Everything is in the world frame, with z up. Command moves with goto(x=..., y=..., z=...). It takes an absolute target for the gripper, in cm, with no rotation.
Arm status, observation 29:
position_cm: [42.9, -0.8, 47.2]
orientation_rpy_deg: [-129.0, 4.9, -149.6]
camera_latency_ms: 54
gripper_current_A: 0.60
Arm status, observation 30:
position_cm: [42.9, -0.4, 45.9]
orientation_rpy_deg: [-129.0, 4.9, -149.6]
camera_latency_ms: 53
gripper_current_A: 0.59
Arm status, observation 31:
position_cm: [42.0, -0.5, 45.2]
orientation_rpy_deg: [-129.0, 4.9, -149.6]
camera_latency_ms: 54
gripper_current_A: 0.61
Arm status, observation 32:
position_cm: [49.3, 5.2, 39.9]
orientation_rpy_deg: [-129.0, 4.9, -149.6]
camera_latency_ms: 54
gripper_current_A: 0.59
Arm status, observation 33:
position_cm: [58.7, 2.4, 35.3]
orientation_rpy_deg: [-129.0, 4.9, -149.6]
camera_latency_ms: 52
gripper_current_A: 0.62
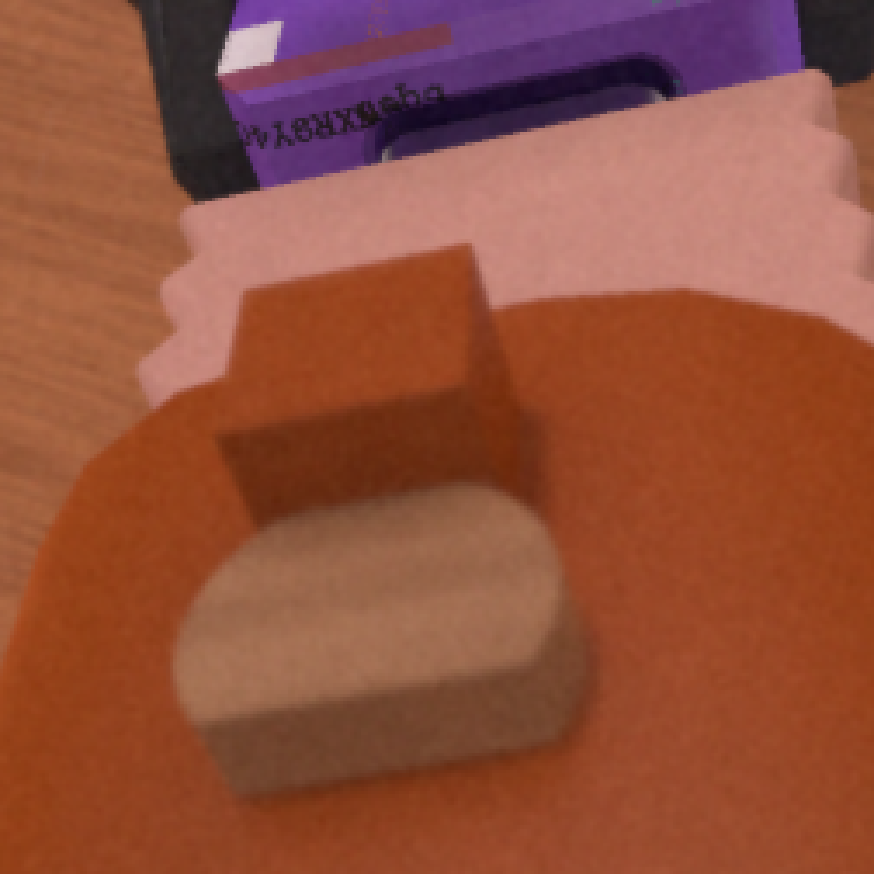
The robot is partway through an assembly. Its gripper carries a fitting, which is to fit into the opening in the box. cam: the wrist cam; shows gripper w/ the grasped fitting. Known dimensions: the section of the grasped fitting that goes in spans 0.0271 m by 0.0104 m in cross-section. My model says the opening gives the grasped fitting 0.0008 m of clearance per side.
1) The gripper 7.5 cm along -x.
goto(x=51.2, y=2.4, z=35.3)
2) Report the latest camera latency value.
52 ms
